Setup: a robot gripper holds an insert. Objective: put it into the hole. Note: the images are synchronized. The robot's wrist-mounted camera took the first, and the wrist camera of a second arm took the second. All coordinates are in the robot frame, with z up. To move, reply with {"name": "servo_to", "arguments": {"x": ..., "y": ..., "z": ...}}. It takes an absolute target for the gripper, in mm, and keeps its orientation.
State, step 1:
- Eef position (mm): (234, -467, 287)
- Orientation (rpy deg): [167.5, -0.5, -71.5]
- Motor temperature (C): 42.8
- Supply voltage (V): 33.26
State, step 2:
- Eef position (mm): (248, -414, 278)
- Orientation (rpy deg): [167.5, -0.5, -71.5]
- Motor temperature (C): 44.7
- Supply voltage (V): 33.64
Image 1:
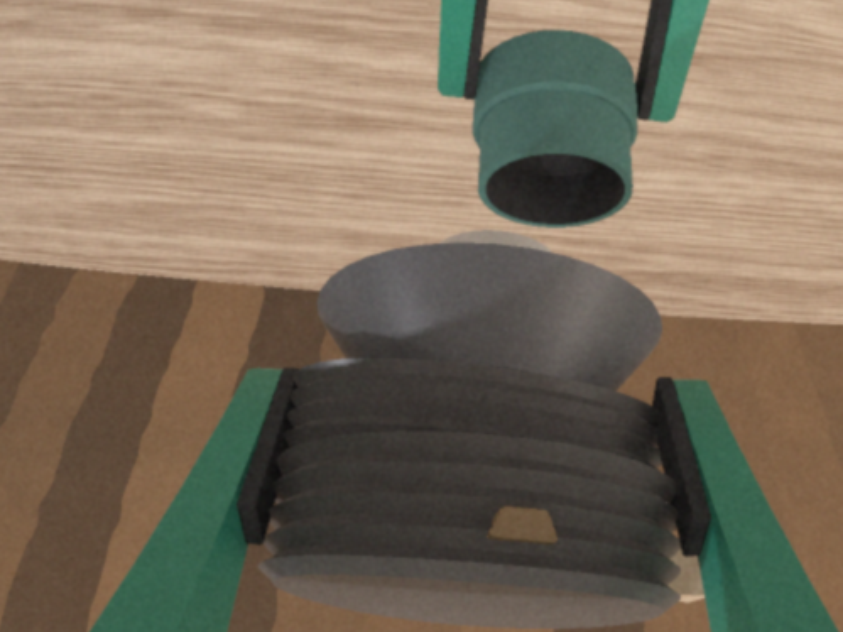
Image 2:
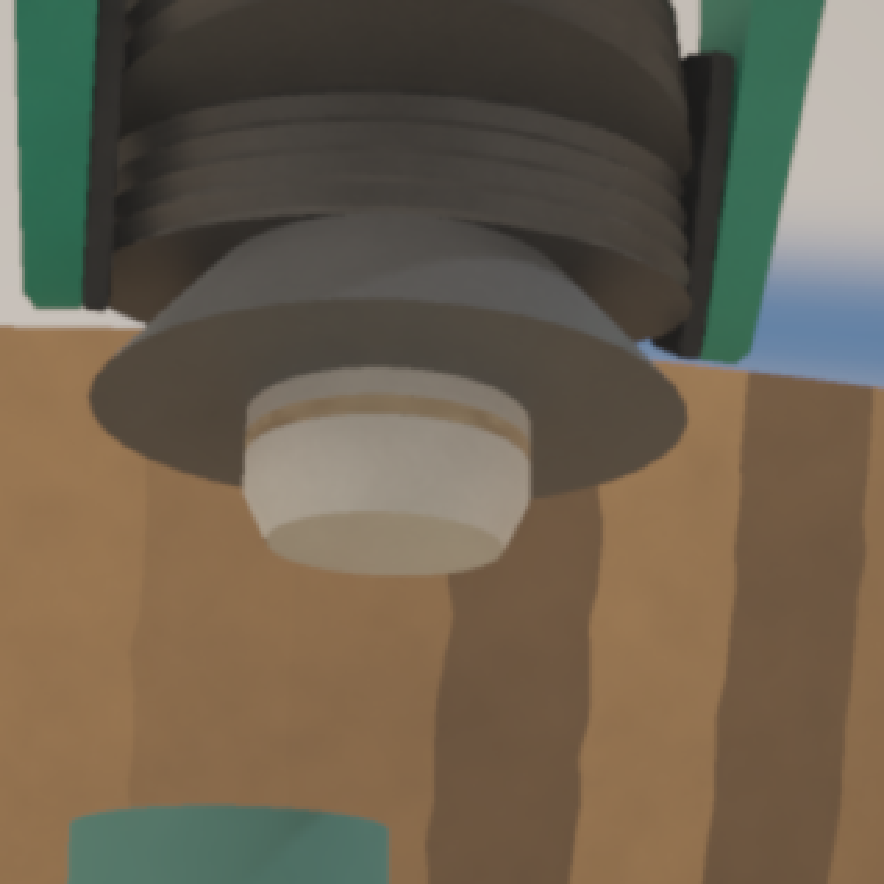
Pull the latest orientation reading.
[167.5, -0.5, -71.5]
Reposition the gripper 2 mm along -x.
{"name": "servo_to", "arguments": {"x": 246, "y": -414, "z": 278}}
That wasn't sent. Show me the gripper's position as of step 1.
(234, -467, 287)
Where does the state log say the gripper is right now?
(248, -414, 278)
